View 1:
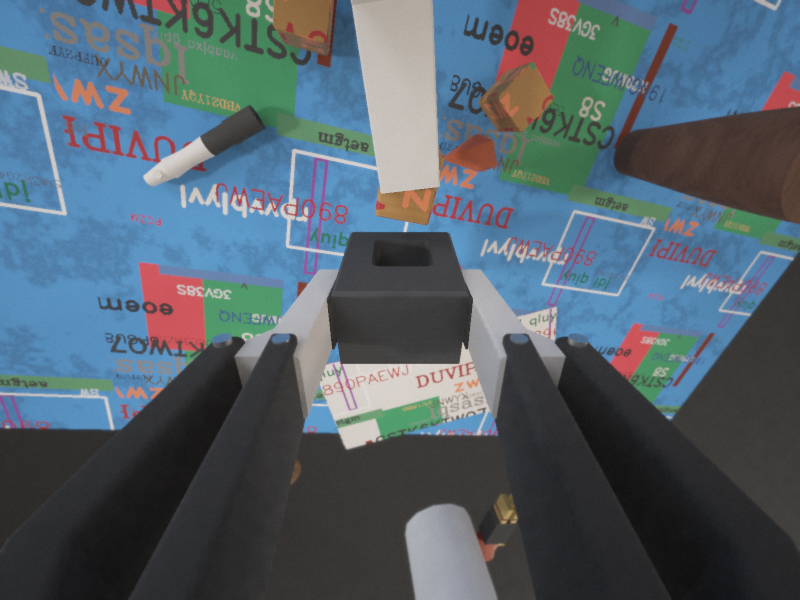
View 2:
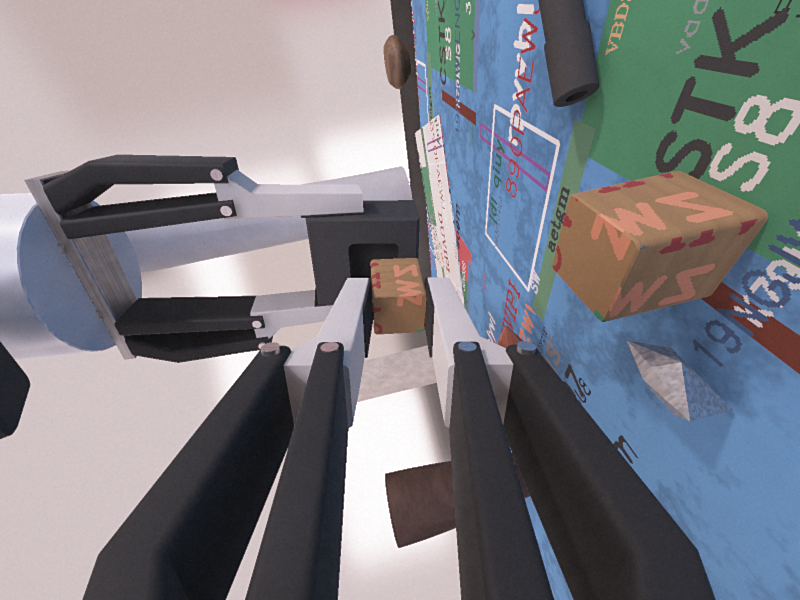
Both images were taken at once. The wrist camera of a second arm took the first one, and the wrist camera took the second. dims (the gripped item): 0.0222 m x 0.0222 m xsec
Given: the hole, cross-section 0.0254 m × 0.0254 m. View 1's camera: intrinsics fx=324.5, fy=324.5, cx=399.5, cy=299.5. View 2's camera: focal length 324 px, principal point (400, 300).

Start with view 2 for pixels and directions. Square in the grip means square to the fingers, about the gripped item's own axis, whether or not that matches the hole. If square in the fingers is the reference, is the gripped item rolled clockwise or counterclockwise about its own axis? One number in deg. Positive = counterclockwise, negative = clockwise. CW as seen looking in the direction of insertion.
-1
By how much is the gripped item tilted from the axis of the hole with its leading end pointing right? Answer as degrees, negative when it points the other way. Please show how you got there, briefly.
Leading end at (394, 277)
20 mm back along its center line: (398, 305)
If it were straight, that would be at (395, 298)
The difference has a component of 2.7 px right
At about 2.33 px/mm, that's 2.7 / 2.33 = 1.2 mm
Its back end leans asin(1.2 / 20) = 3° that way, so its leading end points left
So: -3
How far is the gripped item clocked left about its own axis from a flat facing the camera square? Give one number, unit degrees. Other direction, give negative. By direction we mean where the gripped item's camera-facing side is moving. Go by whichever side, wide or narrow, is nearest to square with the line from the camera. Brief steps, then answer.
Across its leading end, its midline runs from (371, 278) to (417, 276)
Square to the camera, that would run from (371, 280) to (417, 274)
So it's rolled about 6° right
So: -6
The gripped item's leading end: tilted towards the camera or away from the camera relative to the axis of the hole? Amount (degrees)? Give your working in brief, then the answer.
If it were straight, the gripped item would be seen about 27° from end-on
It's seen about 38° from end-on
Its back end leans 38 - 27 = 11° away from the camera, so its leading end points towards the camera
So: 11° towards
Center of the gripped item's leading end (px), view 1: (401, 212)
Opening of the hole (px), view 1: (402, 251)
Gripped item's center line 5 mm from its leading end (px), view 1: (403, 201)
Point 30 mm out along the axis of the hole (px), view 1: (402, 179)
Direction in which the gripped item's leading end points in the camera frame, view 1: [-0.19, 0.83, 0.52]
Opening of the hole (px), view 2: (374, 266)
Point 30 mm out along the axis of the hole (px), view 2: (372, 295)
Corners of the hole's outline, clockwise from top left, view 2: (347, 243), (399, 243), (399, 288), (351, 288)
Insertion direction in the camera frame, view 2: [-0.04, -0.51, 0.86]
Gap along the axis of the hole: 13.5 mm
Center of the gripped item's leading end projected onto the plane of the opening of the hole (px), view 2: (394, 265)
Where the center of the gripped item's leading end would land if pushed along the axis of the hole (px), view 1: (401, 241)
